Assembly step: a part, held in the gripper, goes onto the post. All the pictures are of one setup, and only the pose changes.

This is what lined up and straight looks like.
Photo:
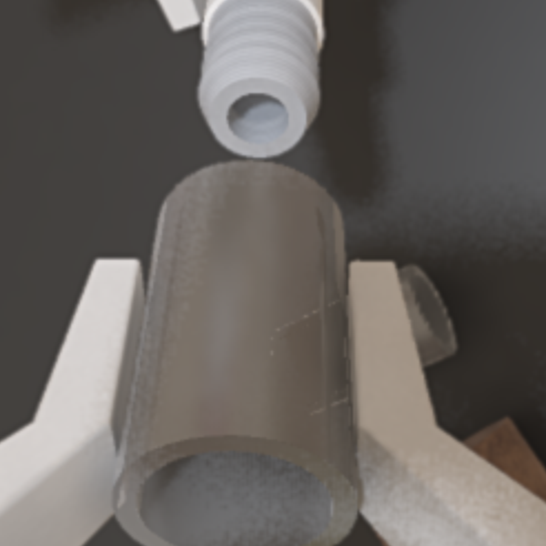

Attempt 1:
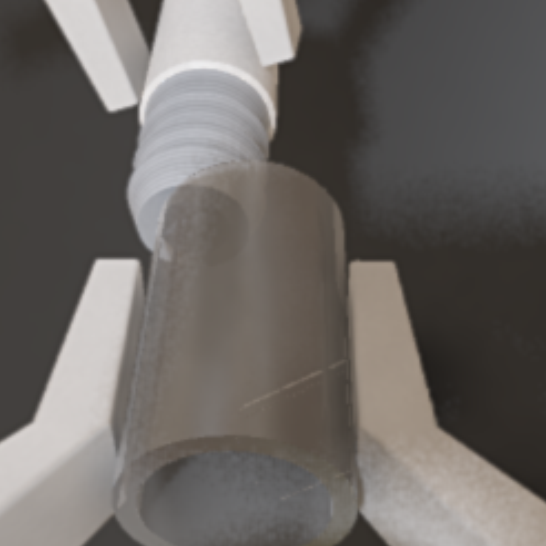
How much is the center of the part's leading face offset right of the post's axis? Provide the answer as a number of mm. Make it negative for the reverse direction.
6

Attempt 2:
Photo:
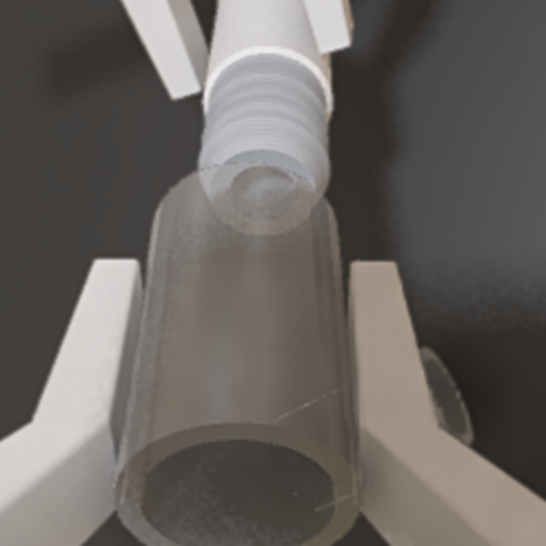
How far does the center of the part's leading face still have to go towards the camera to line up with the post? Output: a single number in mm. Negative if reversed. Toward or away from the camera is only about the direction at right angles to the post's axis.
1
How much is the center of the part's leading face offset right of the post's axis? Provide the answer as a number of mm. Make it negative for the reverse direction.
-2

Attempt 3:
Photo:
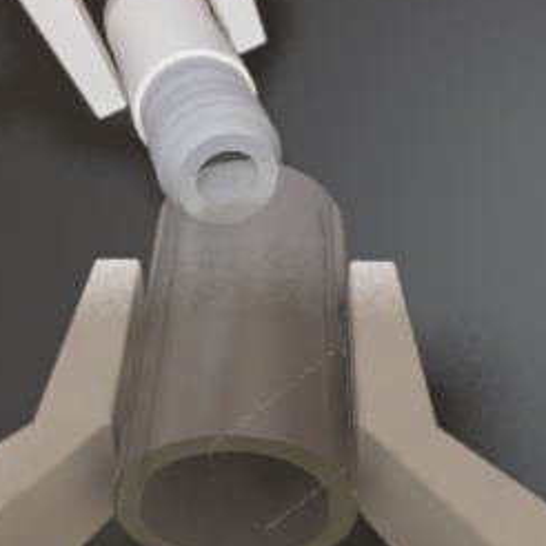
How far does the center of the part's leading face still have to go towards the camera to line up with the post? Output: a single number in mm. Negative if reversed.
0
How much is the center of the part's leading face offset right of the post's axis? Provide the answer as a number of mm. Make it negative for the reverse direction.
0

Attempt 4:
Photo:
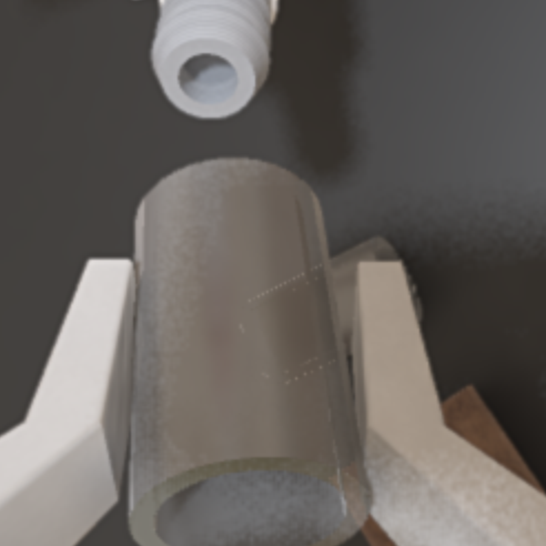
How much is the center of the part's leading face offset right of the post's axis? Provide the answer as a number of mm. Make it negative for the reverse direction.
4
